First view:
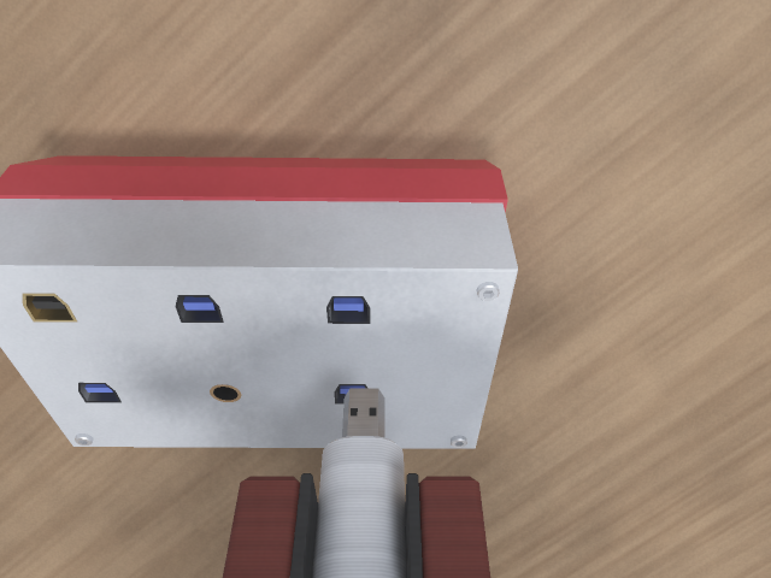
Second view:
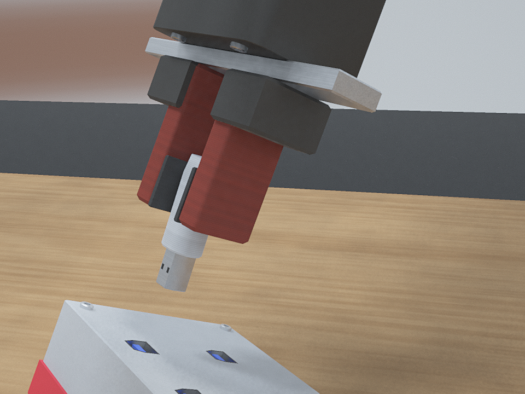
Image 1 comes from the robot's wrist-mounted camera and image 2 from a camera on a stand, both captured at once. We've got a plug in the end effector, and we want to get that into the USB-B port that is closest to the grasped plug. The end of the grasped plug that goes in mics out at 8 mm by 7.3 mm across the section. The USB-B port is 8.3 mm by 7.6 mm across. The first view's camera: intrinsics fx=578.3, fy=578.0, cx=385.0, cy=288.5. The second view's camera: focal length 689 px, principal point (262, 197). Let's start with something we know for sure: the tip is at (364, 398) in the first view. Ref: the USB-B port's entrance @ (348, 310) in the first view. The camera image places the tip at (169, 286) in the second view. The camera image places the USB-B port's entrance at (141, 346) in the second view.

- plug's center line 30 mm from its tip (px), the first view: (360, 551)
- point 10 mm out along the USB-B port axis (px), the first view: (346, 346)
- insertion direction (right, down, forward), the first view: [0.00, -0.71, 0.70]
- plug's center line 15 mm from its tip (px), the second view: (183, 241)
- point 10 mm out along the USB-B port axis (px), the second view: (151, 316)
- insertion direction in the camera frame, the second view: [-0.35, 0.94, 0.05]
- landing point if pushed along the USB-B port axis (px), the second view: (149, 343)
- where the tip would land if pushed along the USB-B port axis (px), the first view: (366, 325)
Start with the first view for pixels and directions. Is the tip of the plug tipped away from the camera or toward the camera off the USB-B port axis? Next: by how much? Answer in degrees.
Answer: away, 3°
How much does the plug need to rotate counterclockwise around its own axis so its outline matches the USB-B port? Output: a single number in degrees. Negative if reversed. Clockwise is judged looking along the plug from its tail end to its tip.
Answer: -1
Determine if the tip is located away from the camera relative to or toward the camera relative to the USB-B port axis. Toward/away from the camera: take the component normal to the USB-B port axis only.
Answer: away
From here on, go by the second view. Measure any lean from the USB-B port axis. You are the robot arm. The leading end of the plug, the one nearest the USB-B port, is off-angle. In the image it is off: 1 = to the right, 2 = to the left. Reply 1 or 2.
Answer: 1
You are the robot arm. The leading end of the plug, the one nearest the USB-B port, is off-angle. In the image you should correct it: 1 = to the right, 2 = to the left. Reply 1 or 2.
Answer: 2
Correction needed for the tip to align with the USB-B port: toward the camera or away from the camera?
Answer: toward
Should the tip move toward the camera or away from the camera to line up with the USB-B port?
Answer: toward
